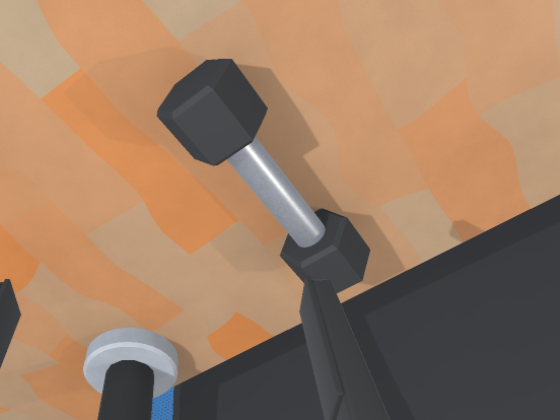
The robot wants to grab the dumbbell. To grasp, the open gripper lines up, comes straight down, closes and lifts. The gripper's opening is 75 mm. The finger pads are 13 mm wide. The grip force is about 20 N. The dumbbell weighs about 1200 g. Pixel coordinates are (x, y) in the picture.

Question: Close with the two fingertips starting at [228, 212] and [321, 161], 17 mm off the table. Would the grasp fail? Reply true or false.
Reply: false
